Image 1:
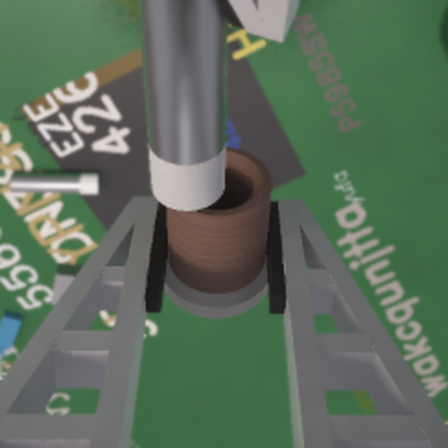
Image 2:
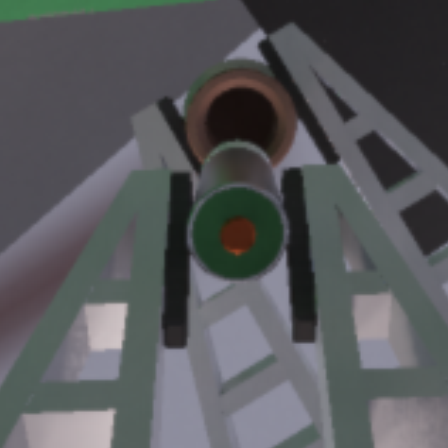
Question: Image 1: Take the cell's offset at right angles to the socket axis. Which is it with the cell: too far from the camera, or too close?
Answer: Too close to the camera, 6 mm.

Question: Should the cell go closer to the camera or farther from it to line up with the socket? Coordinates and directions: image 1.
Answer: Farther

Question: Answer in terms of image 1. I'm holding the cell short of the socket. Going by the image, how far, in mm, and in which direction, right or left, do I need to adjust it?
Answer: 5 mm, right

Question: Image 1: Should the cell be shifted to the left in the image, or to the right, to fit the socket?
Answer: It should be shifted to the right.

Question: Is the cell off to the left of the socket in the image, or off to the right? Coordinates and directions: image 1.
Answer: It's off to the left.
